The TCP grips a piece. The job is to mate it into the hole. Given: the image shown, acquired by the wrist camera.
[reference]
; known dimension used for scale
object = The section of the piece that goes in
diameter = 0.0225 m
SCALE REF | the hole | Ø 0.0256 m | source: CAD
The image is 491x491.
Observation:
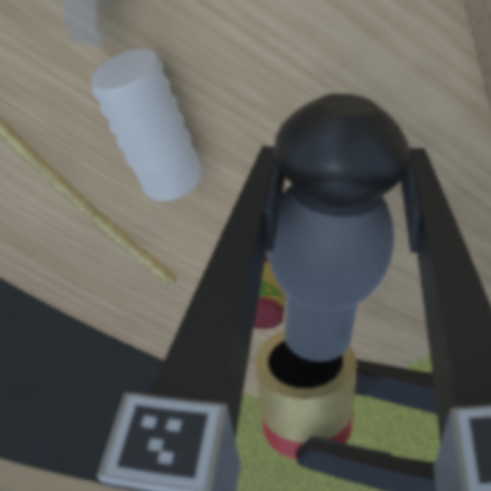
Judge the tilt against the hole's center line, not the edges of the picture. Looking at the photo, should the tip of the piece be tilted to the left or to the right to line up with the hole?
To the right.

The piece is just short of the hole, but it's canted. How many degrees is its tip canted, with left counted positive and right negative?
+6°

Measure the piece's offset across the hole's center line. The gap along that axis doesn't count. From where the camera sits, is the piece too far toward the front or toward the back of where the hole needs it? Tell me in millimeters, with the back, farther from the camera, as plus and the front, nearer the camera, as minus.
+4.3 mm

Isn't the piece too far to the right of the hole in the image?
Yes

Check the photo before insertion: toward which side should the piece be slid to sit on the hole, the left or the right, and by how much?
The left, 4.2 mm

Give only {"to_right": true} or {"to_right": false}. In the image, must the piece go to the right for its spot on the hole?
{"to_right": false}
